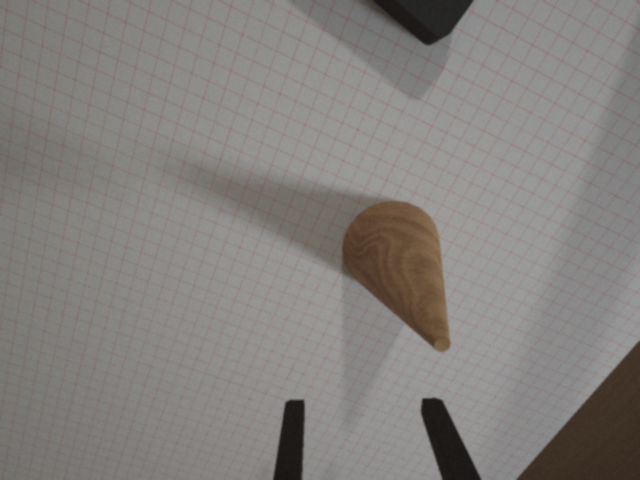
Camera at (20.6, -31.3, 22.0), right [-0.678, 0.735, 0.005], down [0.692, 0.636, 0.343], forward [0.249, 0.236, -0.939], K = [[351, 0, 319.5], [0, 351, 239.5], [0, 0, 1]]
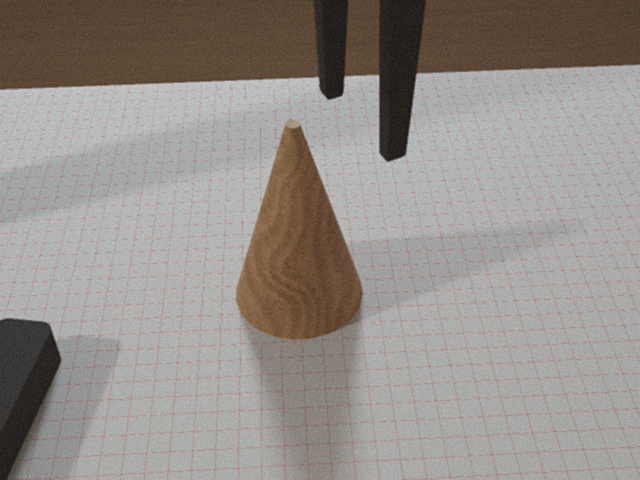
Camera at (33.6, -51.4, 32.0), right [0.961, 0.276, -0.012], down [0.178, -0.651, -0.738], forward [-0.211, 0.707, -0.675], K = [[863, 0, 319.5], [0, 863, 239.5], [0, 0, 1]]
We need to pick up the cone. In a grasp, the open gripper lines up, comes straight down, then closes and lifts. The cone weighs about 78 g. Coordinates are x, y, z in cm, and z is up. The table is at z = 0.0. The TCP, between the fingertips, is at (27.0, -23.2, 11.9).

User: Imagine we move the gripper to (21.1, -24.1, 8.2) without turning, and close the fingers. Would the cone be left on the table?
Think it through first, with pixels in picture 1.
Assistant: Open fingertips: (386, 244) and (488, 243)
Their height above the table: 8.2 cm
Way in: clear.
Between the pads: nothing. They close 2.0 cm to the side of it.
Answer: Yes

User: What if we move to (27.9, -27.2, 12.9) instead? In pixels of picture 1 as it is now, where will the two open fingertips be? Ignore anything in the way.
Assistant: (191, 381) and (325, 379)
